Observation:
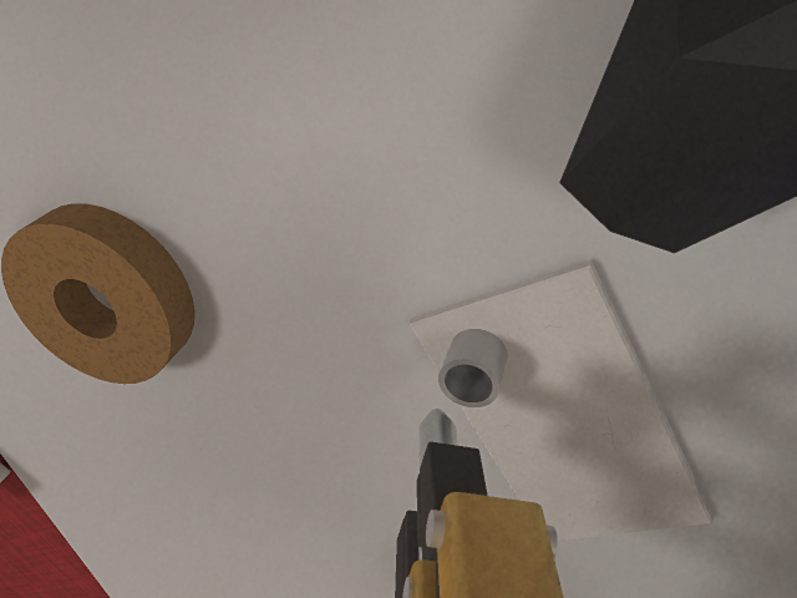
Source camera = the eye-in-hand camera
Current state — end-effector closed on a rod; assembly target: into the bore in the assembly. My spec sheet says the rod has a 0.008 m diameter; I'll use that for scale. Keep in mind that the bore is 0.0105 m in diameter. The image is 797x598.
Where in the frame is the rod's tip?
(436, 415)
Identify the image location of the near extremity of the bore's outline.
(474, 366)
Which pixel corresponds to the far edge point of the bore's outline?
(462, 400)
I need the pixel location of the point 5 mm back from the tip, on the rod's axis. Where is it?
(437, 431)
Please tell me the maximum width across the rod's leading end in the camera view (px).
17
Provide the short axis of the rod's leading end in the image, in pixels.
13
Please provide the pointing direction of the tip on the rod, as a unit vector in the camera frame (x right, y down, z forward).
[0.01, -0.52, 0.85]
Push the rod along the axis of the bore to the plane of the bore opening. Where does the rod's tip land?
(442, 397)
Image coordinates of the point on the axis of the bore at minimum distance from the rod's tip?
(462, 401)
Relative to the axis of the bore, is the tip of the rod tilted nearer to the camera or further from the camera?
further
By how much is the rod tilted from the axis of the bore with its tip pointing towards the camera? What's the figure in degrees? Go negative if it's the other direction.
-6
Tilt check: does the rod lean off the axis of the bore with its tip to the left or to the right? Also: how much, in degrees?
15 deg left
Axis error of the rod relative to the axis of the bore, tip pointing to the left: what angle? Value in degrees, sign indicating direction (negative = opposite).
+15
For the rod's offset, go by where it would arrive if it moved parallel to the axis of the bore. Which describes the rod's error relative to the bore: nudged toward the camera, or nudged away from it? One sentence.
It's nudged away from the camera.
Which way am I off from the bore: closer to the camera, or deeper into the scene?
Deeper into the scene.
